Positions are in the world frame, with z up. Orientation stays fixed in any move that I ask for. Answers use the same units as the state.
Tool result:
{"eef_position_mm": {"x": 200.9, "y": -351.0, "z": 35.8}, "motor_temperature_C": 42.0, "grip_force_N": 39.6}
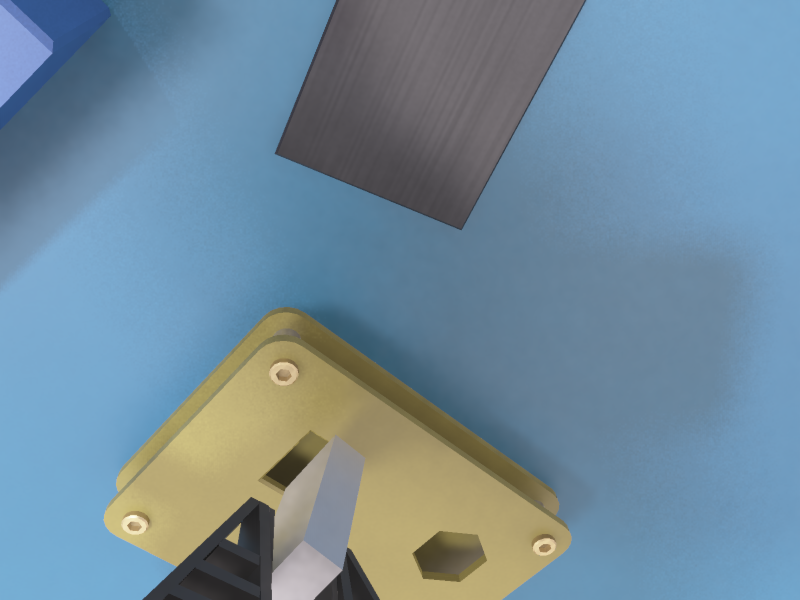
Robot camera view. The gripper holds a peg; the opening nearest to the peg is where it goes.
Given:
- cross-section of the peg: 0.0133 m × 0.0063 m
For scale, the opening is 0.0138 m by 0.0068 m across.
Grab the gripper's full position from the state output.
{"x": 200.9, "y": -351.0, "z": 35.8}
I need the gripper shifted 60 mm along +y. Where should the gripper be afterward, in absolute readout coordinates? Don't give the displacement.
{"x": 200.9, "y": -291.0, "z": 35.8}
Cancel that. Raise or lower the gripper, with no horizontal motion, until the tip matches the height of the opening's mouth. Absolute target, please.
{"x": 200.9, "y": -351.0, "z": 27.6}
